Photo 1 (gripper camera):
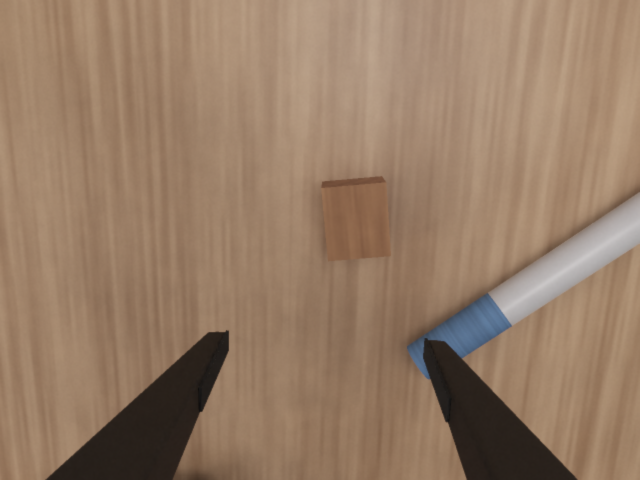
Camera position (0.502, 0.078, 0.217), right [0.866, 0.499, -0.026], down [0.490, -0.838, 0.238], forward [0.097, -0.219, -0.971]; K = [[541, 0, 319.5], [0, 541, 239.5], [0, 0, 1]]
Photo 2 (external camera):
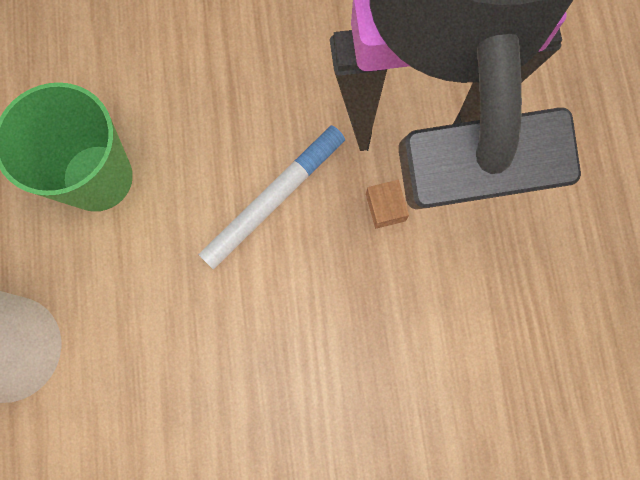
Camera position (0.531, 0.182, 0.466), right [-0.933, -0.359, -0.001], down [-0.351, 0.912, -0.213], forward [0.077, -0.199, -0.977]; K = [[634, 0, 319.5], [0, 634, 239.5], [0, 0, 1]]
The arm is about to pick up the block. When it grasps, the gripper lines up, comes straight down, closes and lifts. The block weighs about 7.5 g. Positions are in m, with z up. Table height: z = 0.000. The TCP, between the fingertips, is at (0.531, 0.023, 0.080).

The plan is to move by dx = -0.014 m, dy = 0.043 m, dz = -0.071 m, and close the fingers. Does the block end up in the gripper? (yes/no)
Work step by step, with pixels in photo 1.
Open fingertips: (284, 155) and (424, 160)
Their height above the table: 0.009 m
Way in: clear.
Between the pads: nothing. They close 0.005 m to the side of it.
Answer: no

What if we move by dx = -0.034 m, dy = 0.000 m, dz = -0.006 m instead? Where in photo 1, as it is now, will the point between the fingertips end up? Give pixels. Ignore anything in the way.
(219, 276)

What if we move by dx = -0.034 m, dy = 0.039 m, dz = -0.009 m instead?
(288, 153)

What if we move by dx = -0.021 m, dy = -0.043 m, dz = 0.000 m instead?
(186, 428)

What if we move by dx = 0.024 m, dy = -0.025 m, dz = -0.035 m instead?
(350, 390)

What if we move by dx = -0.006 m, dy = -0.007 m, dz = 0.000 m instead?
(292, 354)

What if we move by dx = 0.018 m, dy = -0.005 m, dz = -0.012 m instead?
(369, 369)

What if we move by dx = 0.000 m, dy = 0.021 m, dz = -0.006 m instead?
(364, 273)
